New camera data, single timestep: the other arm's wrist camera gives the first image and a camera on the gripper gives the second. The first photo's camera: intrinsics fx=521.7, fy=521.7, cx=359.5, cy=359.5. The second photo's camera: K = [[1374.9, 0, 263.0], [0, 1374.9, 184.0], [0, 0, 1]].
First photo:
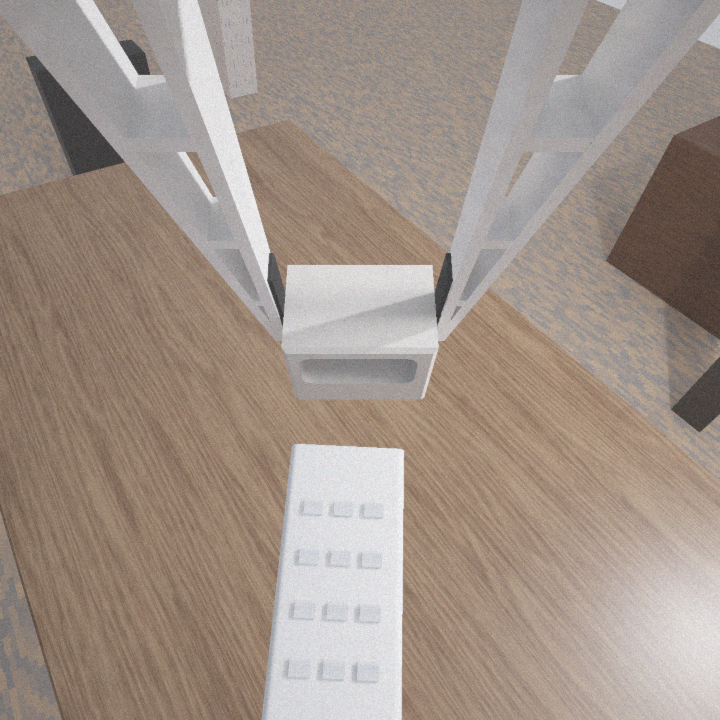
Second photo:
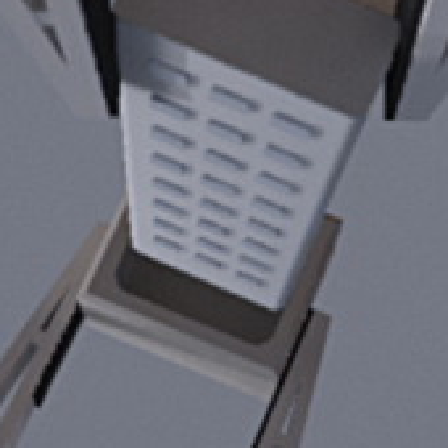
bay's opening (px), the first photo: (358, 371)
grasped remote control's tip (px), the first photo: (347, 453)
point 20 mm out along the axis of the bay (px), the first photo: (358, 434)
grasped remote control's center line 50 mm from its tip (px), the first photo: (335, 653)
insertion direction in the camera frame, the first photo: [0.00, -0.90, 0.44]
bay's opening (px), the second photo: (204, 279)
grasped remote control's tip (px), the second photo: (219, 248)
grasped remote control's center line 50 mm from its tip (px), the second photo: (232, 172)
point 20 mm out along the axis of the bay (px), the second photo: (203, 254)
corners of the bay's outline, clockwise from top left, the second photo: (143, 209), (299, 273), (267, 351), (108, 285)
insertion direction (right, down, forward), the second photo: [-0.03, 0.31, 0.95]
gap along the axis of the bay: 25.3 mm
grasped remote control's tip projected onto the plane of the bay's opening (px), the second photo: (219, 280)
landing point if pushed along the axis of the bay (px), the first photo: (348, 373)

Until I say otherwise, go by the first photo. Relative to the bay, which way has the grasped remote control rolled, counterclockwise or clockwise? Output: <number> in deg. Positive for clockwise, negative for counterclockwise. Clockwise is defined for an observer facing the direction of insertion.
0

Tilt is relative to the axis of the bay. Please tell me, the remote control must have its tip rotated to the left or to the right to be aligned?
To the left.

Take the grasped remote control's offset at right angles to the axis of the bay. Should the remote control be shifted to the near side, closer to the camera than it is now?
Yes

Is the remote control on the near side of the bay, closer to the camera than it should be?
No

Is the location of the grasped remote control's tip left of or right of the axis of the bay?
left

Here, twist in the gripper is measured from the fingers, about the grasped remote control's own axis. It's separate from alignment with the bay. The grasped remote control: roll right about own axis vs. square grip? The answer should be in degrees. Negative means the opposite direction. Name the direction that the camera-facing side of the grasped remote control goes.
+23

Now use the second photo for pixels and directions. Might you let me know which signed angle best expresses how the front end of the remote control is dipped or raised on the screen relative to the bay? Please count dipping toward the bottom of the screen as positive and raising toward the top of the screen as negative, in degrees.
-2°

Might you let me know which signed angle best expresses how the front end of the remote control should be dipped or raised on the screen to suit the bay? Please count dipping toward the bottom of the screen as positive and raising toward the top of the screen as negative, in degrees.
+2°
